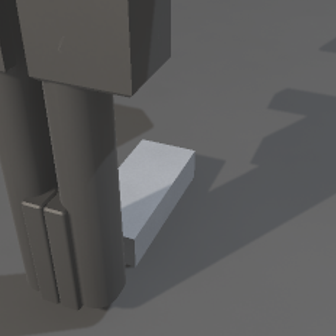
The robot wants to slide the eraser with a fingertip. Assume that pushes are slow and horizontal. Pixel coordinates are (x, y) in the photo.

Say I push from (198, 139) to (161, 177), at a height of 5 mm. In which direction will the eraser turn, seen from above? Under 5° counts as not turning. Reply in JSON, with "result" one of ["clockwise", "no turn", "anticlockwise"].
{"result": "no turn"}
